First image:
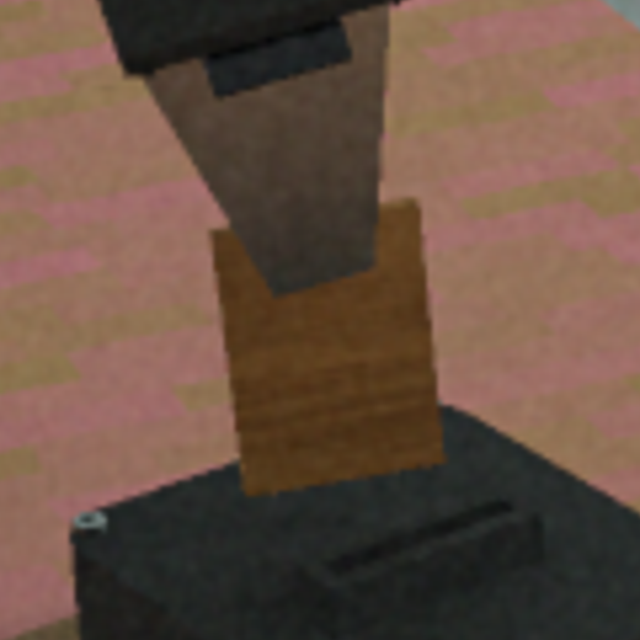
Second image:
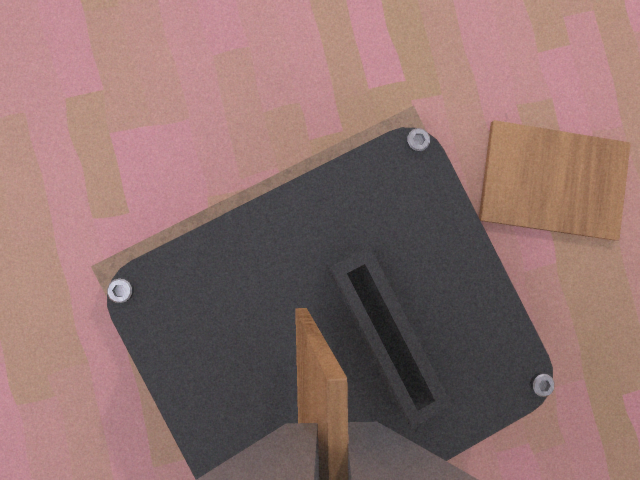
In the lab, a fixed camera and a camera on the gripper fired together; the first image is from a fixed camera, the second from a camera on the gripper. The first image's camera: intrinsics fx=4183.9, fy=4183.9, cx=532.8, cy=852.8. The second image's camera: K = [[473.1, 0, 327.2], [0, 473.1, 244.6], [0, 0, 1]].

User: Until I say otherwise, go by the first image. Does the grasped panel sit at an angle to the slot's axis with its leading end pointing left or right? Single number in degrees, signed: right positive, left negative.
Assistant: 3

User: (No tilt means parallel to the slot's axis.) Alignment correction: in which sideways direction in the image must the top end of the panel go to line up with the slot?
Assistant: Right

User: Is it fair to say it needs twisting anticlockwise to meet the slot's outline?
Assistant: Yes

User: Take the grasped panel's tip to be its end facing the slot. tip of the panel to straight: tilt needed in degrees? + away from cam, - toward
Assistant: -4°

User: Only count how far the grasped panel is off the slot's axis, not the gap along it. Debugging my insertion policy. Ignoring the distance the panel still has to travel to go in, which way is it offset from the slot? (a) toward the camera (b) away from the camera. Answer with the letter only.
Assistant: b

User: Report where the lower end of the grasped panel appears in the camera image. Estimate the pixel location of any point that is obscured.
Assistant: (344, 477)

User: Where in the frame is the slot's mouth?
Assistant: (419, 536)

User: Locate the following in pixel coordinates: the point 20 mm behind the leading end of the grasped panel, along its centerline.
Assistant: (332, 373)

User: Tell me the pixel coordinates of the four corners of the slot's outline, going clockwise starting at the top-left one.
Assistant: (320, 564), (499, 498), (516, 508), (337, 575)

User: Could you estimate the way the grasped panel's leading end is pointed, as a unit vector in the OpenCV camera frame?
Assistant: [0.07, 0.80, 0.60]

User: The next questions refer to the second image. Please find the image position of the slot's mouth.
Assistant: (391, 337)

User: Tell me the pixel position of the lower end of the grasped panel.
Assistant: (302, 382)

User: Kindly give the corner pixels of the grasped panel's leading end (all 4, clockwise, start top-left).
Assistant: (295, 308), (306, 307), (309, 454), (298, 456)

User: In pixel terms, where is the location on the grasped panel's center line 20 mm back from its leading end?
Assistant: (312, 418)

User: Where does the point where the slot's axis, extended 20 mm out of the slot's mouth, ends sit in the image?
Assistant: (413, 355)

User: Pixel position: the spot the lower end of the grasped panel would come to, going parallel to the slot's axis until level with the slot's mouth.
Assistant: (302, 380)

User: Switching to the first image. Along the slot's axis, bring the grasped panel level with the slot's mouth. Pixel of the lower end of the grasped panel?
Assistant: (344, 484)
